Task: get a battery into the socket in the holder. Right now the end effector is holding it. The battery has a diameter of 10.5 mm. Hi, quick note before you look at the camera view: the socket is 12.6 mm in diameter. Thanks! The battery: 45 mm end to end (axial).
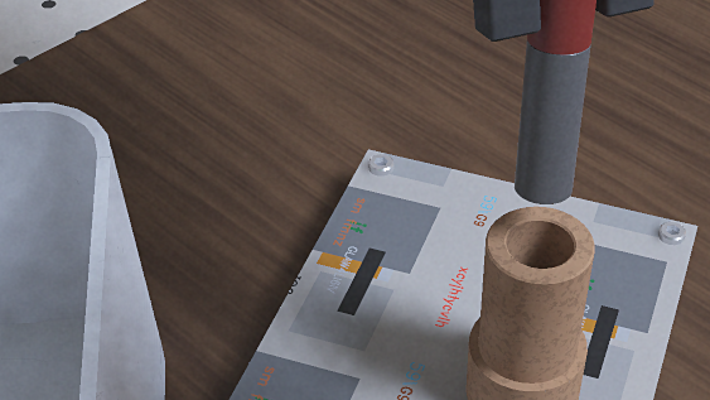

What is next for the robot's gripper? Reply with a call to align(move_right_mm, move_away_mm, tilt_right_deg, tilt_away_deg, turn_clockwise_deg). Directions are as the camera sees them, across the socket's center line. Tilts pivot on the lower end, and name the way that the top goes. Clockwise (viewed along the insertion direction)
align(0.7, -3.2, 1, -9, 0)
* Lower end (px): (543, 189)
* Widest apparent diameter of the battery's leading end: 56 px
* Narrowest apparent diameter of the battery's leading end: 31 px
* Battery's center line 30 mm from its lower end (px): (559, 34)
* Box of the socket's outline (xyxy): [506, 219, 573, 267]
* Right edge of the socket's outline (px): (574, 246)
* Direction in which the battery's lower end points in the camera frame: [-0.04, 0.75, 0.66]
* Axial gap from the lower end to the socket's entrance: 10.2 mm
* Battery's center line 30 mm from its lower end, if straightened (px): (559, 49)
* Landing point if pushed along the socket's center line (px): (538, 230)
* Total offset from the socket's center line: 3.2 mm
